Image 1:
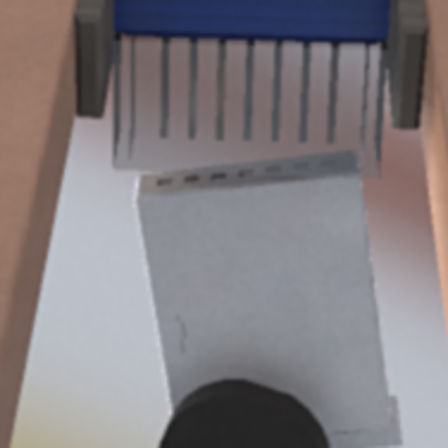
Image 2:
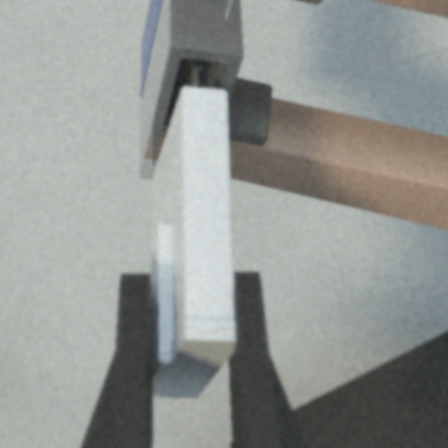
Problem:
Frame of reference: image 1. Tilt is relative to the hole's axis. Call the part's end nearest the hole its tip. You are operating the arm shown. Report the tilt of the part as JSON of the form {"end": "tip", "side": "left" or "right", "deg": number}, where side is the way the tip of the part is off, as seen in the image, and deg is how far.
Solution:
{"end": "tip", "side": "left", "deg": 10}
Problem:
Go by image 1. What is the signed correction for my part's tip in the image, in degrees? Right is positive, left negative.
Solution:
10°
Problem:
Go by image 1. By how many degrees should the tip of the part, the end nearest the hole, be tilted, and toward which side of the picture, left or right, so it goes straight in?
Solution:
10° to the right
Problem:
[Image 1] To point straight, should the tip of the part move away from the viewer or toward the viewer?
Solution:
toward
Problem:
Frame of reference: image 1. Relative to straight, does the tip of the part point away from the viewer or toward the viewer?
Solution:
away
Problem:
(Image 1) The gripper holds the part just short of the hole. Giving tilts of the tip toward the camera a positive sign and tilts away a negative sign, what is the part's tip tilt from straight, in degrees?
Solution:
-2°
